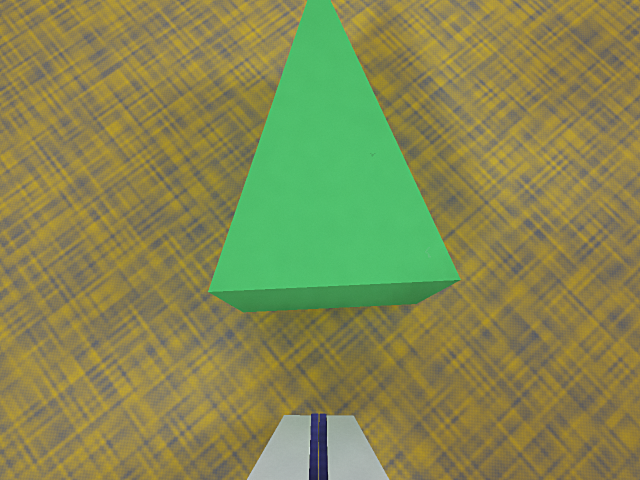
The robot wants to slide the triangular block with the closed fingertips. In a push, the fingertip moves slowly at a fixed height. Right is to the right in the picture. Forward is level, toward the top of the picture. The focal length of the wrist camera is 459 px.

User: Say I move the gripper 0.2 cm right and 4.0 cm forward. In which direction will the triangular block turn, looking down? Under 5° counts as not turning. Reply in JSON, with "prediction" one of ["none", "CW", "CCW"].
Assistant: {"prediction": "none"}

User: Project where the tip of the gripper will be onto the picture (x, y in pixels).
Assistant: (326, 260)

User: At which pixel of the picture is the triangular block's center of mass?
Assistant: (326, 201)

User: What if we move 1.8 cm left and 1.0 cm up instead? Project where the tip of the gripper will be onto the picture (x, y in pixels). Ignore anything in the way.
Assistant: (234, 432)
